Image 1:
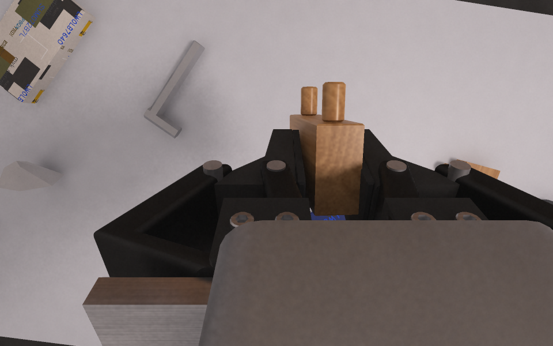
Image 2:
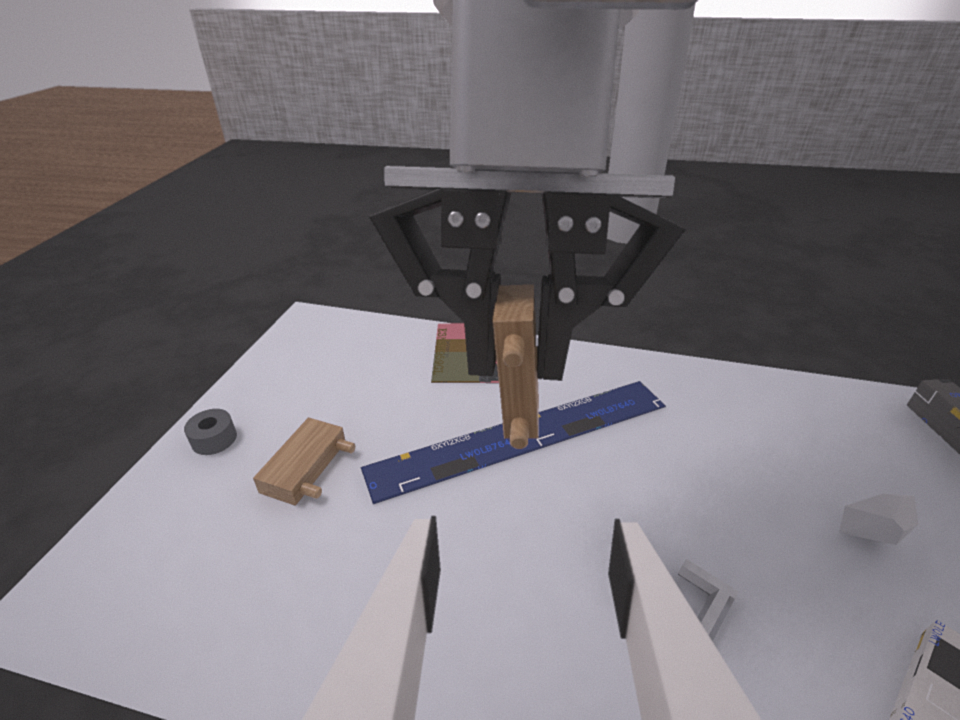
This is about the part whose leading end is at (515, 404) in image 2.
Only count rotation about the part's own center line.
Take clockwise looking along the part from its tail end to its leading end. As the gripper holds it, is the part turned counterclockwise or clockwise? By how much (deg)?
Clockwise, 6°

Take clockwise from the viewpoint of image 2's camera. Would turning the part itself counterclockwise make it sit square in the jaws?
No
